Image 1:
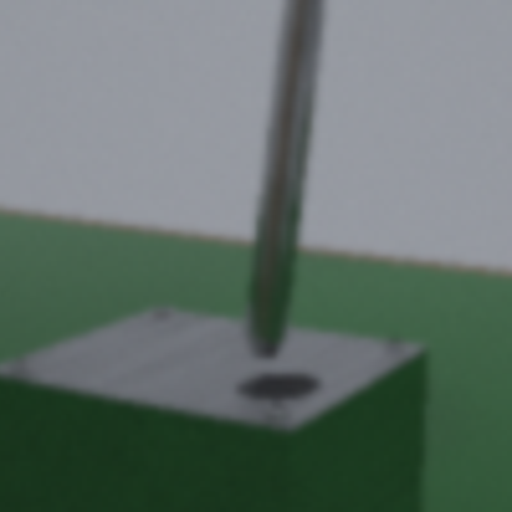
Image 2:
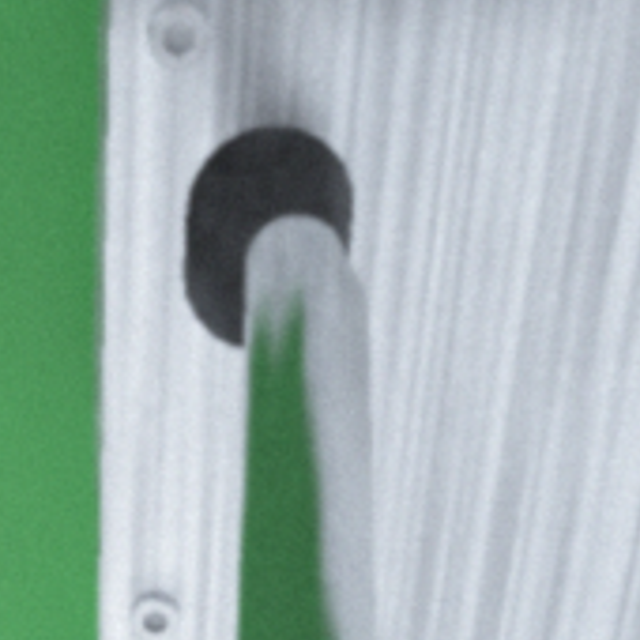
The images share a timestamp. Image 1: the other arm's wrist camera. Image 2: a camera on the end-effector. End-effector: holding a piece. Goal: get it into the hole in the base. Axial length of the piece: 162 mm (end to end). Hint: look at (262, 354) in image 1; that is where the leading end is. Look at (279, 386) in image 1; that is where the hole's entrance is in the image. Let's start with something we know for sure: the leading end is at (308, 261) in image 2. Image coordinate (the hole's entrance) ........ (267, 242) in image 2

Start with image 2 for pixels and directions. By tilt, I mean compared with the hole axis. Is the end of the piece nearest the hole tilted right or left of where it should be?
right

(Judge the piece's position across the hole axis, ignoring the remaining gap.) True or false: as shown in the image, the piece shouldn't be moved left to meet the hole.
False

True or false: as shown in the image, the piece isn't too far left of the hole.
True

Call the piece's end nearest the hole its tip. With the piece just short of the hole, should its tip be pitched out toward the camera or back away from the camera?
Back away from the camera

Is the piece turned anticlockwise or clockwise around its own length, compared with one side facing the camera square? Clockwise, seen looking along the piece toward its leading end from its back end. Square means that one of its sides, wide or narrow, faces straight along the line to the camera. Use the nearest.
Anticlockwise

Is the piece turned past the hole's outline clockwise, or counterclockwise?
counterclockwise

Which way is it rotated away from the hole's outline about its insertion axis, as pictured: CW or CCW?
CCW

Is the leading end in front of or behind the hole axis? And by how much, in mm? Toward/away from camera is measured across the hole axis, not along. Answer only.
In front, 0.7 mm

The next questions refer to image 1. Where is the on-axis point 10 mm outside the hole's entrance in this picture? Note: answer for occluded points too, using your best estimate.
(280, 336)

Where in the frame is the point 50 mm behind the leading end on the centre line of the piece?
(293, 94)

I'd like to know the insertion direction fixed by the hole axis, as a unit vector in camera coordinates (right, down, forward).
[-0.02, 1.00, 0.09]

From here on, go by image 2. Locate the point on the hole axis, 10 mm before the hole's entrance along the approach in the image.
(274, 297)

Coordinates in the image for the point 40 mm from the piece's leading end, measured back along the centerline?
(307, 558)

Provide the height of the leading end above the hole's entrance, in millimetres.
6.3 mm

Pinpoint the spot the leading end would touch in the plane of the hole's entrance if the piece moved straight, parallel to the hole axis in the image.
(303, 227)

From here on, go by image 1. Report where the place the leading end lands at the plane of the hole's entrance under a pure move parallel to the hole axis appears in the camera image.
(262, 385)
